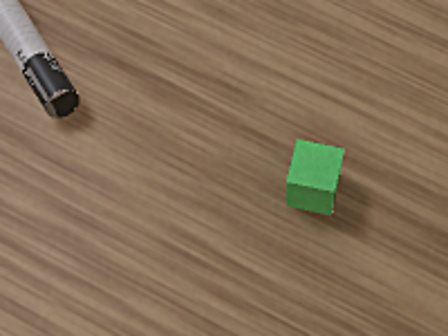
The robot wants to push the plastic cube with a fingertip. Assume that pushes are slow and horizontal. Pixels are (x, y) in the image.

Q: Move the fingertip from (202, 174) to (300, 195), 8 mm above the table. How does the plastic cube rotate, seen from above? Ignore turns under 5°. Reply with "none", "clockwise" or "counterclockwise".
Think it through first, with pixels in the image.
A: In the image, it goes mostly right.
The center of mass is at (314, 178).
The push's line passes below the center of mass.
Pushing right, below the center of mass, turns it counterclockwise.
Answer: counterclockwise
